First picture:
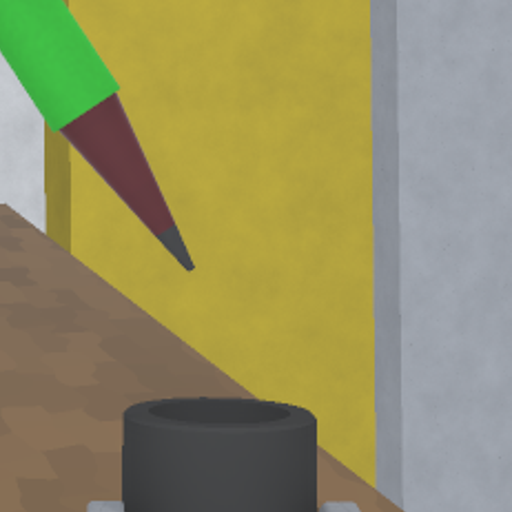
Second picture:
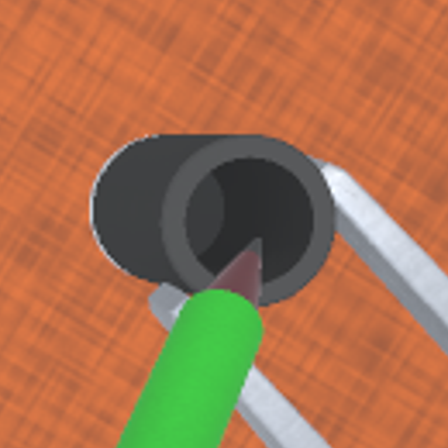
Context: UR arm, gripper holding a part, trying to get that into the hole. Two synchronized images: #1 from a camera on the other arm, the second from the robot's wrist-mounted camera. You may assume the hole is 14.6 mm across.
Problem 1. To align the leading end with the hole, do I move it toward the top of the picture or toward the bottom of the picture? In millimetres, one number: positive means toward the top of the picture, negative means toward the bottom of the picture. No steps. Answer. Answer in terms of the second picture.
1.6
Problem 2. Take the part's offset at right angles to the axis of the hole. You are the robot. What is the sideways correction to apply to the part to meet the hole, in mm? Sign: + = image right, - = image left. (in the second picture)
+2.4 mm
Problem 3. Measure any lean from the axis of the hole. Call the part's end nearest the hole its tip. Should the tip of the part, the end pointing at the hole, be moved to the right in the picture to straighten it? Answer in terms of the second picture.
No
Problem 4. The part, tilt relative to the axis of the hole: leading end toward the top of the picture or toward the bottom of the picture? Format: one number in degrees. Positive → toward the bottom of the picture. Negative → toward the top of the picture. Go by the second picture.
-24
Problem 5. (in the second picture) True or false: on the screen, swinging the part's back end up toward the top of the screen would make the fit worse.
False
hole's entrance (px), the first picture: [219, 411]
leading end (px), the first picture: [191, 269]
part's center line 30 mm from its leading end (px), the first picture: [34, 30]
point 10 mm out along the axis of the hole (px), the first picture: [218, 312]
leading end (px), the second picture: [258, 240]
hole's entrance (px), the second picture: [249, 221]
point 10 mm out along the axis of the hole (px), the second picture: [270, 224]
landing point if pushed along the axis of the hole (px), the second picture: [227, 235]
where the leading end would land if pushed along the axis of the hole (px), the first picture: [191, 410]
